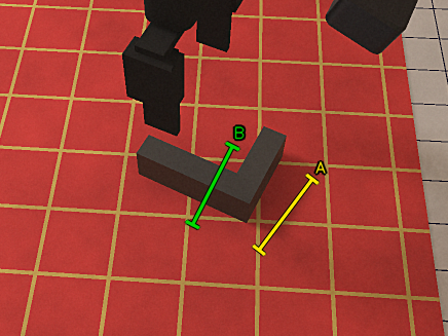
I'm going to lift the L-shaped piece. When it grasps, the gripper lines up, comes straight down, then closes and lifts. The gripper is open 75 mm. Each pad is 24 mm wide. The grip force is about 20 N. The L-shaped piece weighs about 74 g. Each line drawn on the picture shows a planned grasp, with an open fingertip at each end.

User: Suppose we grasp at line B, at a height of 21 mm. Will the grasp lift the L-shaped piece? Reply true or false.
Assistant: true
